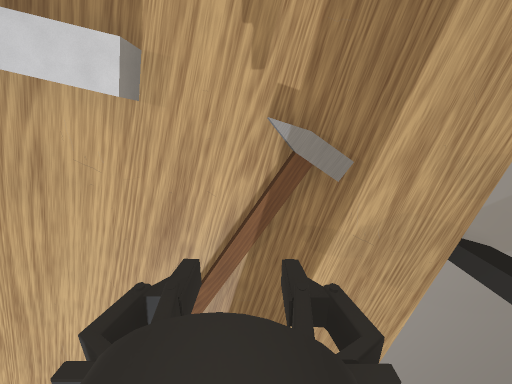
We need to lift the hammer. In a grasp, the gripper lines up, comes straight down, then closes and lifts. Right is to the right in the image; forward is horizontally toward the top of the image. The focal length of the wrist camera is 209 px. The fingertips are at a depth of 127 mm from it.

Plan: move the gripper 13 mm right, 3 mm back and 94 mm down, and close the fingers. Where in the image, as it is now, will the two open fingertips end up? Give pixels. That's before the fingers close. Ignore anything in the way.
[237, 214] and [284, 214]

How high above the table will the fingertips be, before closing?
7 mm

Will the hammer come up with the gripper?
Yes
